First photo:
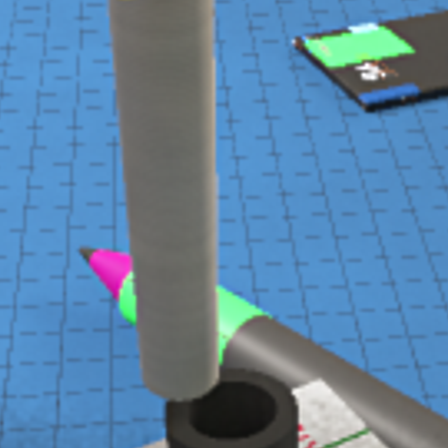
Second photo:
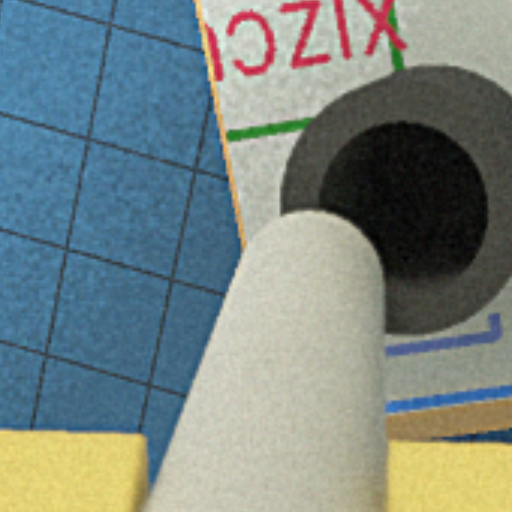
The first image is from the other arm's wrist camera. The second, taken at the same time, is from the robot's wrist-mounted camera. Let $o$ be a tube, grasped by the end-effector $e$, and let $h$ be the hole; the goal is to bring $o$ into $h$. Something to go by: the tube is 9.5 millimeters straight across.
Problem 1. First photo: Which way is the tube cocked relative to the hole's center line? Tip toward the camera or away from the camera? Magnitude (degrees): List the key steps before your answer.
If it were straight, the tube would be seen about 52° from end-on
It's seen about 42° from end-on
Its rear end leans 52 - 42 = 10° toward the camera, so its tip points away from the camera
So: Away, 10 deg
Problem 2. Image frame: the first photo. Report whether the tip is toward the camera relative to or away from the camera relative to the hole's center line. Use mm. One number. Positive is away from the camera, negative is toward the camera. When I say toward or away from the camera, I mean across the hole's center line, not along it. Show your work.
Tip at (180, 371), hole at (231, 409)
Gap along the axis ≈ 3.2 mm
Pushed straight in, it lands at (182, 391)
Its miss has a component of 21.9 px away from the camera
Scale that way ≈ 5.13 px/mm
Offset = 21.9 / 5.13 = 4.3 mm
So: 4.3
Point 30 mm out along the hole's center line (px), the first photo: (215, 193)
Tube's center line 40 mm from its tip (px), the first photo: (165, 94)
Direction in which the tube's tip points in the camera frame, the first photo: [-0.11, 0.63, 0.77]
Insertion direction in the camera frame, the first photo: [-0.04, 0.75, 0.66]
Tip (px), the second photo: (310, 286)
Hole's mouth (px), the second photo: (402, 210)
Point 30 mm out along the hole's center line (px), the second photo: (309, 281)
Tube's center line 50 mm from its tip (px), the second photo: (277, 472)
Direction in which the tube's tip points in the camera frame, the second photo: [-0.02, -0.35, 0.94]
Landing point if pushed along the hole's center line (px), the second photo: (319, 278)
